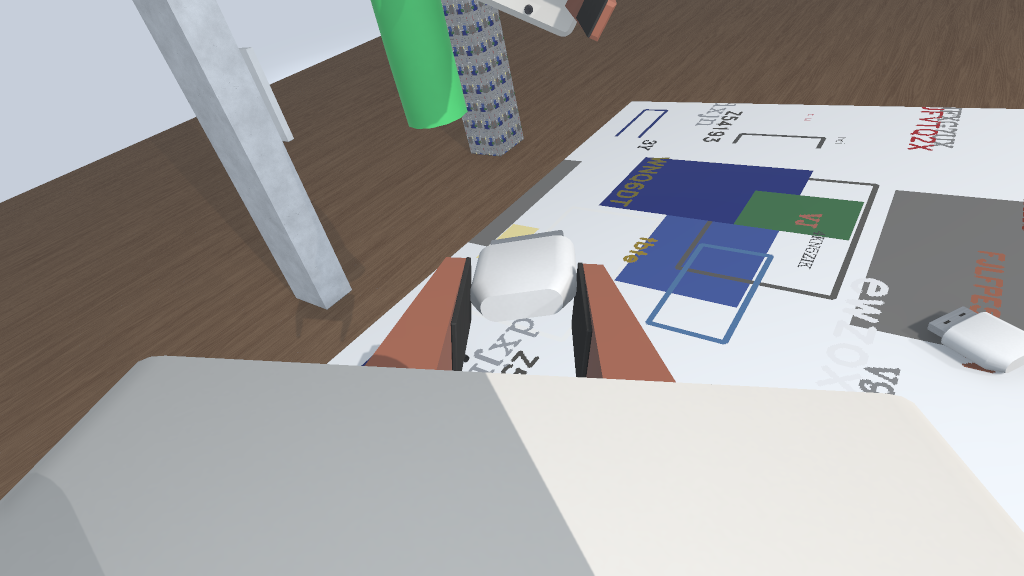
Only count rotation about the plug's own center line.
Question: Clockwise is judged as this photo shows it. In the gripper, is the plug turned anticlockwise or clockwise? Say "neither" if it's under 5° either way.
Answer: anticlockwise
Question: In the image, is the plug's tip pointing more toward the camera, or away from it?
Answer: away
